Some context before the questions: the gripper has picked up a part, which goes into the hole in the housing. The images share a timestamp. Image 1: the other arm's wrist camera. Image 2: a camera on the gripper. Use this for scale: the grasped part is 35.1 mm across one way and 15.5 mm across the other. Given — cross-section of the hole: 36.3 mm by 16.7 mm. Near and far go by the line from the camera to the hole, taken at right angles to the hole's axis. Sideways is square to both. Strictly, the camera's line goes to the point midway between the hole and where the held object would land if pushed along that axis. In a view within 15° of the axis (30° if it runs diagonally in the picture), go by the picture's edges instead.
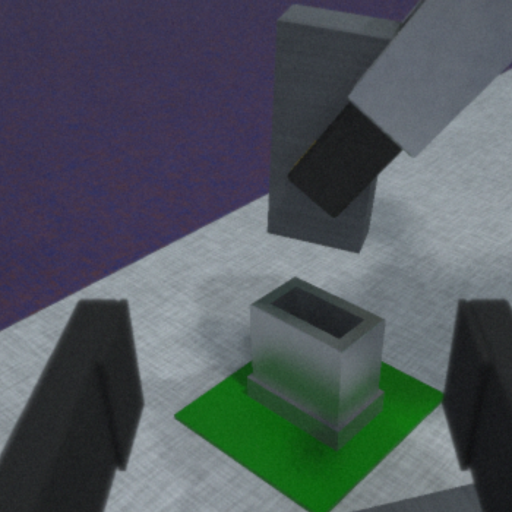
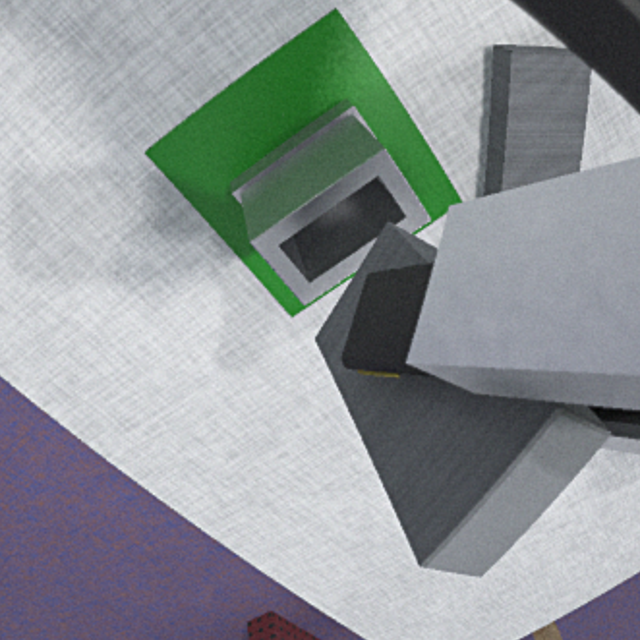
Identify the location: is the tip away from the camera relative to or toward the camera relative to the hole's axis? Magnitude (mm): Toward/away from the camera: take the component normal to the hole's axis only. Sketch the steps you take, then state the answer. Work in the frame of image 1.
Image 1: tip at [318, 233], hole at [316, 311]
Image 2: tip at [374, 292], hole at [343, 230]
Let g be the gap along the axis, d the offset away from image 1's camera, and s the offset to the right in image 1
s ≈ -0.2 mm
In image 1 it looks 29.1 mm out along the axis: 0.81 g + 0.59 d = 29.1
In image 2 it looks 17.1 mm out along the axis: 0.47 g - 0.6 d - 0.65 s = 17.1
Solving: g = 36.0 mm, d = -0.1 mm
Final answer: Toward, 0.1 mm
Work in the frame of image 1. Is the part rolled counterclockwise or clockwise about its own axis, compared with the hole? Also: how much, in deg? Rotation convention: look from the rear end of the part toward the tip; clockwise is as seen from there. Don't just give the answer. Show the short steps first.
Across its tip, its midline runs from [275, 223] to [362, 243]
Matched to the hole, that would run from [284, 215] to [354, 252]
So it's rolled about 24° counterclockwise
Final answer: Counterclockwise, 24°
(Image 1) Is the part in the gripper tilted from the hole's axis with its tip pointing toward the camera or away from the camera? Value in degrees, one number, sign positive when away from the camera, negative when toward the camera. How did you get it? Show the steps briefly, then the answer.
If it were straight, the part would be seen about 61° from end-on
It's seen about 57° from end-on
Its rear end leans 61 - 57 = 4° toward the camera, so its tip points away from the camera
Final answer: +4
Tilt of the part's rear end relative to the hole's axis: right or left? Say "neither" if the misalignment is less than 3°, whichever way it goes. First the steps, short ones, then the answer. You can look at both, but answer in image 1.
Tip at [318, 233]
50 mm back along its center line: [332, 101]
If it were straight, that would be at [321, 97]
The difference has a component of 10.6 px right
At about 3.09 px/mm, that's 10.6 / 3.09 = 3.4 mm
Its rear end leans asin(3.4 / 50) = 4° that way, so its tip points left
Final answer: Right
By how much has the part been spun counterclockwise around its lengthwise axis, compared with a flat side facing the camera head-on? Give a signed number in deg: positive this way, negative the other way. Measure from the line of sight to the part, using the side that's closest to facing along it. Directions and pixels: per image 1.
-12
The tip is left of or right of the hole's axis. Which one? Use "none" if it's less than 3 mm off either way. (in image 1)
none
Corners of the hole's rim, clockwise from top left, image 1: [269, 303], [296, 286], [365, 319], [339, 339]
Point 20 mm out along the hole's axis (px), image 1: [317, 269]
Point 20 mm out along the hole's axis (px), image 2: [358, 261]
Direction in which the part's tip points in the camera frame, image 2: [-0.14, -0.51, 0.85]
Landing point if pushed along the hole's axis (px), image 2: [343, 231]
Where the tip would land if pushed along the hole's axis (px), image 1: [316, 311]
